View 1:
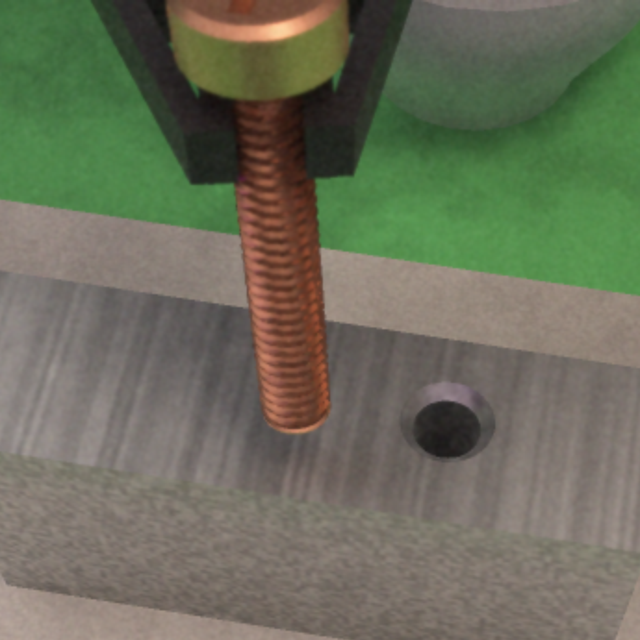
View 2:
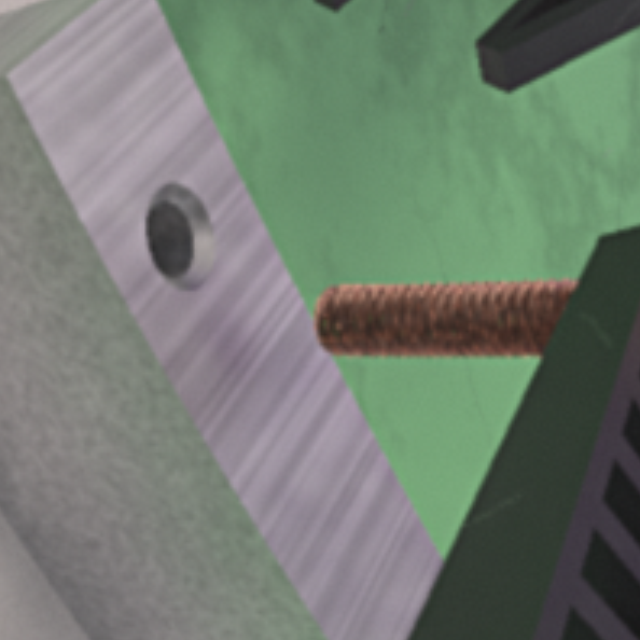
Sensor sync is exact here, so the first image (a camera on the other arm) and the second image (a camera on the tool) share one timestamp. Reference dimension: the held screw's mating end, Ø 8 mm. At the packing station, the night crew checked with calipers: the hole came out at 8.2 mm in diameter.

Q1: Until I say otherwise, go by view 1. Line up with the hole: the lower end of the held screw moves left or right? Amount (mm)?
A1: Right, 18 mm
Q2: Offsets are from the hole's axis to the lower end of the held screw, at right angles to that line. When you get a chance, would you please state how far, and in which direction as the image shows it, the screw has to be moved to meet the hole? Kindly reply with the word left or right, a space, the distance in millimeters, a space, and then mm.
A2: right 18 mm
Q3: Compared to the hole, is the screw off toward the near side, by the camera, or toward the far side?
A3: Toward the near side, 4 mm.
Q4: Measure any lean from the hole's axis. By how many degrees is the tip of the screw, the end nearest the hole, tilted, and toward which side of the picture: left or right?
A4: 2° to the right
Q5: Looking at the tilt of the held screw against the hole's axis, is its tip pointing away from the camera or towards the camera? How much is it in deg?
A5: Towards, 9 degrees
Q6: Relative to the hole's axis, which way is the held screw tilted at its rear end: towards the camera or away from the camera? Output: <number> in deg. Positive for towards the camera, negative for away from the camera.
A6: -9
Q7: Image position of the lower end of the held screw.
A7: [296, 410]
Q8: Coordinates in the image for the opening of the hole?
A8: [447, 421]
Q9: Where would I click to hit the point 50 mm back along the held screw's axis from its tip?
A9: [257, 4]
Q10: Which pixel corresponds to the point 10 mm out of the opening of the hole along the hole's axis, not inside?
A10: [452, 372]
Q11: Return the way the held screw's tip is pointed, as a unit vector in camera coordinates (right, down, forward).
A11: [0.00, 0.55, 0.84]
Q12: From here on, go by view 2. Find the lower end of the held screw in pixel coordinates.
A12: [334, 320]
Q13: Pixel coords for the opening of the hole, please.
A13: [181, 237]
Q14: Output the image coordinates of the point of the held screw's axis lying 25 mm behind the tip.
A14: [528, 318]
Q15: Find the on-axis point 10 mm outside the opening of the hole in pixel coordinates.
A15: [256, 222]
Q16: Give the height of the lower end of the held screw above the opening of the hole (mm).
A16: 8 mm
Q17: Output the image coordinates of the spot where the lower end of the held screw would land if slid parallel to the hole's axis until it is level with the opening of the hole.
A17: [276, 329]
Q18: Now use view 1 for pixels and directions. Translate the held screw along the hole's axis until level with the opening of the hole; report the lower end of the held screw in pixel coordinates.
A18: [299, 448]
